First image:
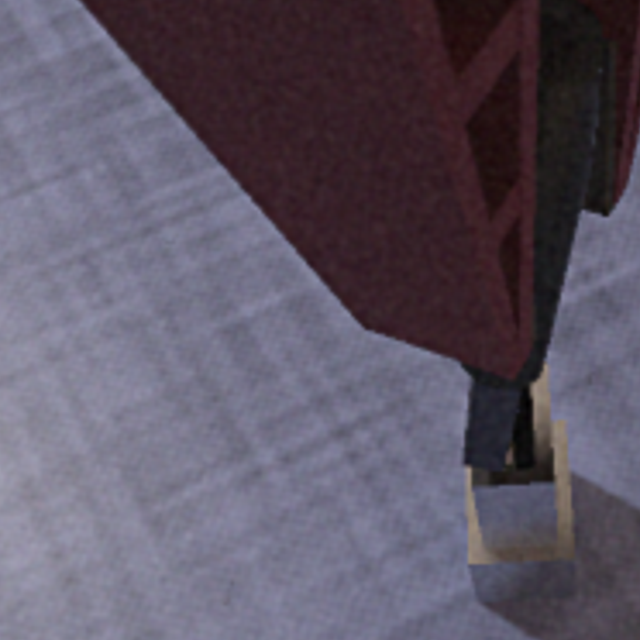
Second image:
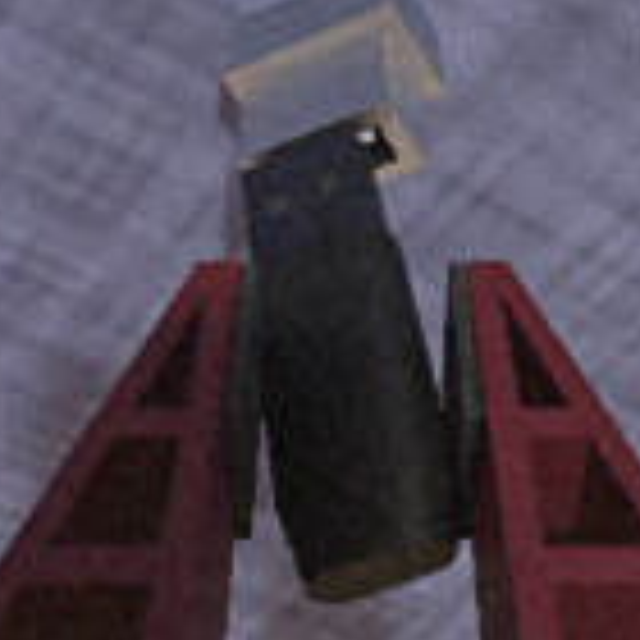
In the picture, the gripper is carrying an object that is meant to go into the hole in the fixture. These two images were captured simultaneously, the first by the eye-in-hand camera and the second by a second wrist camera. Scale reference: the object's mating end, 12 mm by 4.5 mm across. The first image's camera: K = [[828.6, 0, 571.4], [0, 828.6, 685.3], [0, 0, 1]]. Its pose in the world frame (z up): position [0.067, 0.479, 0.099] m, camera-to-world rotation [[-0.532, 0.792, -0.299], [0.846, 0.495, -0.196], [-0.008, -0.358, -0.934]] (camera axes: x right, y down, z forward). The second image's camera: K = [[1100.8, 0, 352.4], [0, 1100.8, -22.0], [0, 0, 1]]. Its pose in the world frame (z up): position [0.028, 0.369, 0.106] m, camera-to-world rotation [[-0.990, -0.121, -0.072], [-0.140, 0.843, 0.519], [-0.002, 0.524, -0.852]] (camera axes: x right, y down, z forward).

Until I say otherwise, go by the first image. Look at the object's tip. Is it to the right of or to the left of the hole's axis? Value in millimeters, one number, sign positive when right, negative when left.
-3

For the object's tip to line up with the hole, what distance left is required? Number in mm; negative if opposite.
-3

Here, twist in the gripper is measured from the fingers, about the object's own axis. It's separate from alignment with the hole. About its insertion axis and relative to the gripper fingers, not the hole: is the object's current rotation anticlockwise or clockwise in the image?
anticlockwise

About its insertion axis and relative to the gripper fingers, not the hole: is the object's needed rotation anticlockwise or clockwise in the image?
clockwise

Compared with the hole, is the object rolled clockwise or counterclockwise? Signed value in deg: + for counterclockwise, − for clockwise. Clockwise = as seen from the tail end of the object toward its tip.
-5

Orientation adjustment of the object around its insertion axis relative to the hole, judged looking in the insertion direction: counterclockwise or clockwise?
counterclockwise

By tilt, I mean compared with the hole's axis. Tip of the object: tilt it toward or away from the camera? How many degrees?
Away, 4°

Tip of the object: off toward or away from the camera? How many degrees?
Toward, 4°

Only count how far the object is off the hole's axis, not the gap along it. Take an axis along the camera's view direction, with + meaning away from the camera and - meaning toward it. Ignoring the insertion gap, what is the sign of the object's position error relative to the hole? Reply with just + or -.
-

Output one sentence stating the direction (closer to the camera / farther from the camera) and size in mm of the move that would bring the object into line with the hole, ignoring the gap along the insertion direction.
Move it 1 mm farther from the camera.
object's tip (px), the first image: [486, 427]
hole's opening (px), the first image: [510, 422]
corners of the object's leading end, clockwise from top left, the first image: [469, 384], [509, 391], [504, 473], [461, 467]
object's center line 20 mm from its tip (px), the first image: [514, 266]
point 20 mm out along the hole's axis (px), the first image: [493, 273]
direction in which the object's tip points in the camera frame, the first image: [-0.21, 0.44, 0.87]
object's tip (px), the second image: [304, 159]
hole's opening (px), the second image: [331, 164]
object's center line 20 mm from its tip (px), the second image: [339, 344]
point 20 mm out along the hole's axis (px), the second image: [327, 325]
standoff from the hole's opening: 1 mm
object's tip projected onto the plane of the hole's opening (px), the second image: [305, 151]
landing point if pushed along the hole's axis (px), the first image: [487, 434]
